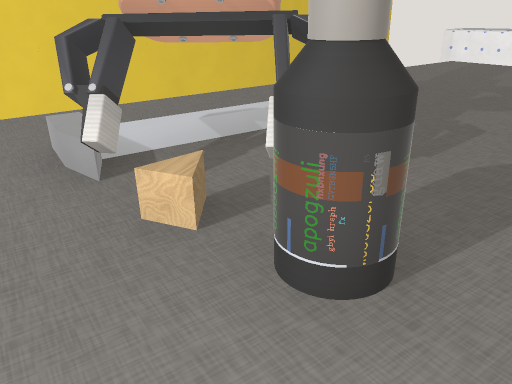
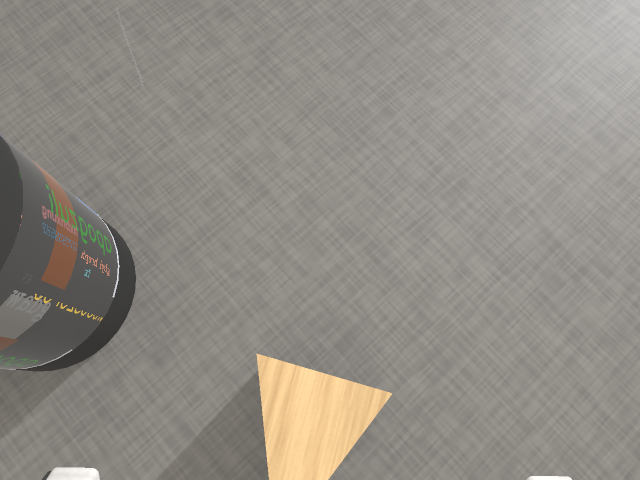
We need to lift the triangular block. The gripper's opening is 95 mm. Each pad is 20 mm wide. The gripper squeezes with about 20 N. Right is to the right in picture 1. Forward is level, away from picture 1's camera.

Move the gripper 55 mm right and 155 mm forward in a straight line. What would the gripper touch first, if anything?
The ball
